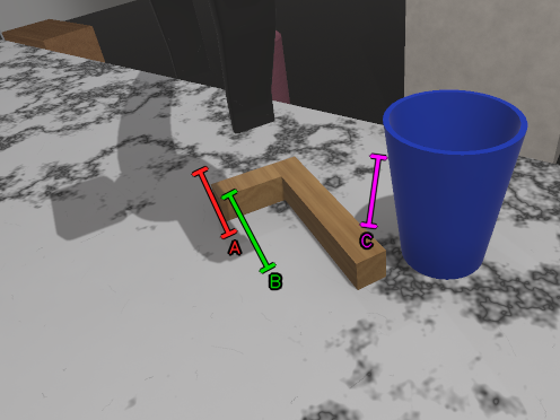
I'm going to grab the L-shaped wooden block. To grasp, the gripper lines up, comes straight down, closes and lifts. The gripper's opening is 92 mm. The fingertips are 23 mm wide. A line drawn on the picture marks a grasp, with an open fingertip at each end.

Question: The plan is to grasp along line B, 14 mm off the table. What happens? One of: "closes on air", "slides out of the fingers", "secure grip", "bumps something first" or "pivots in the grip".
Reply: bumps something first
